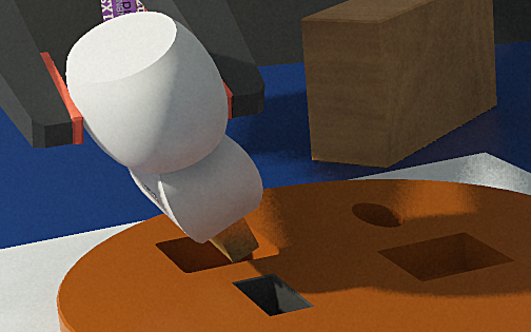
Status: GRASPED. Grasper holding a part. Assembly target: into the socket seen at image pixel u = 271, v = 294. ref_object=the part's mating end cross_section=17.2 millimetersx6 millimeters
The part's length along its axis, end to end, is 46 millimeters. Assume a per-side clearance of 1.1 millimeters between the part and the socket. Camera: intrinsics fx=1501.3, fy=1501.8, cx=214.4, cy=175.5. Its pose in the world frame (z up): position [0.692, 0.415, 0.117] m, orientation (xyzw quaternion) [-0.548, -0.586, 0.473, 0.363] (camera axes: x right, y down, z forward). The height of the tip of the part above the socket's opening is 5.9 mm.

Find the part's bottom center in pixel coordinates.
[231, 241]

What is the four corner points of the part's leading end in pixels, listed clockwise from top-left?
[205, 236], [229, 221], [259, 247], [234, 263]

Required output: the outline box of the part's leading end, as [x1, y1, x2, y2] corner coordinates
[205, 221, 259, 263]

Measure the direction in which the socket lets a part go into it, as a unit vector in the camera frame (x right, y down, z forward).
[0.09, 0.95, 0.29]

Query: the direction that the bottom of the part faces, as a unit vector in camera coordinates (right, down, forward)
[0.44, 0.79, 0.41]

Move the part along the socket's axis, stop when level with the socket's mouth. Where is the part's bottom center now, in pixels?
[234, 270]

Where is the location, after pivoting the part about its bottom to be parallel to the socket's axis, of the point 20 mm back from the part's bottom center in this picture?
[222, 143]

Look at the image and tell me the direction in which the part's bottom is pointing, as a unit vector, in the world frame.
[-0.21, 0.34, -0.92]

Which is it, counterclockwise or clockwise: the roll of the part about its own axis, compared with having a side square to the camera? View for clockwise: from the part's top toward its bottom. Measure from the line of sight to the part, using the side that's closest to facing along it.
counterclockwise

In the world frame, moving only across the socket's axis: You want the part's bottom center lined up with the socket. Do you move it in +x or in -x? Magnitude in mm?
13.5 mm +x

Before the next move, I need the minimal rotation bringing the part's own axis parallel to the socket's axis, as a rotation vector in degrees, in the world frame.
[-20, -13, 0]

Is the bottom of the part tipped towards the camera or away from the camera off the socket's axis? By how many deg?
10.1° away

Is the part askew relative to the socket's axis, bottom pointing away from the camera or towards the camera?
away

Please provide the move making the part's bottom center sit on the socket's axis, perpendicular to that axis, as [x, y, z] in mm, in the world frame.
[13.5, 8.8, 0.0]

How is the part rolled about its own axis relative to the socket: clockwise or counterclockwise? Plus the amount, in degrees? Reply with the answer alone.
0.2° clockwise

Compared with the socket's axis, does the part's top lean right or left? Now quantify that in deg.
21.3° left

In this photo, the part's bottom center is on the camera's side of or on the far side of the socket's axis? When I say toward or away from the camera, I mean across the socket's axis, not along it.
far side

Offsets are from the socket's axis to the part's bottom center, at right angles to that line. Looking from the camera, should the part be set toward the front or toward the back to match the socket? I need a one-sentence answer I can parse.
It should be set toward the front.

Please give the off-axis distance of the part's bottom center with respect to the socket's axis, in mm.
16.1
